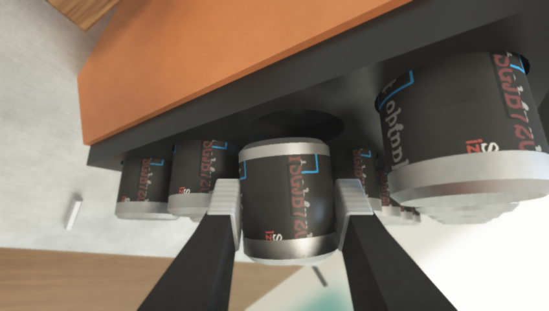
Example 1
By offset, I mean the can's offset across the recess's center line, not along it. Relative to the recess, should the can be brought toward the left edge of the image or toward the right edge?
It should be brought toward the right edge.

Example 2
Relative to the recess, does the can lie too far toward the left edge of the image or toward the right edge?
It lies too far toward the left edge.

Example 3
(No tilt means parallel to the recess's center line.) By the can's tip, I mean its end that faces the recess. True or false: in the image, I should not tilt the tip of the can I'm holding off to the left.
True

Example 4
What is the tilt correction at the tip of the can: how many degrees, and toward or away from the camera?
9° away from the camera
